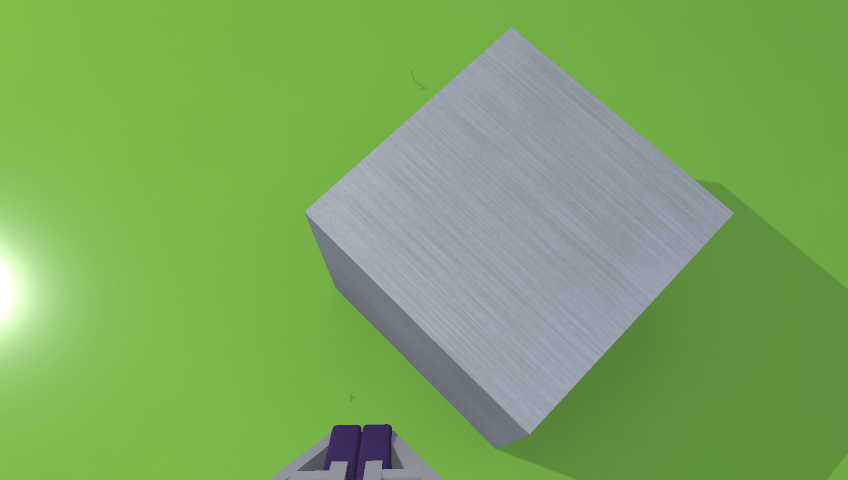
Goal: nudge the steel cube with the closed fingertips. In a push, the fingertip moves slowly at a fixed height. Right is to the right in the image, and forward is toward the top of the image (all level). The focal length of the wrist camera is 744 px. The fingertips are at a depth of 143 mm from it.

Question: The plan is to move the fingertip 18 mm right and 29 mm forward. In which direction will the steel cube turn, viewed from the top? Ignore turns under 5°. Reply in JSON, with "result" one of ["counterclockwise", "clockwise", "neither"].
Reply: {"result": "neither"}

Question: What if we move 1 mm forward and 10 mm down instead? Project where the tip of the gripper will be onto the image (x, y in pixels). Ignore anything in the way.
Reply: (366, 455)

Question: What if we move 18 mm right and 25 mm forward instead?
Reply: (456, 332)

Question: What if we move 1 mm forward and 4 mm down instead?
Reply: (364, 457)
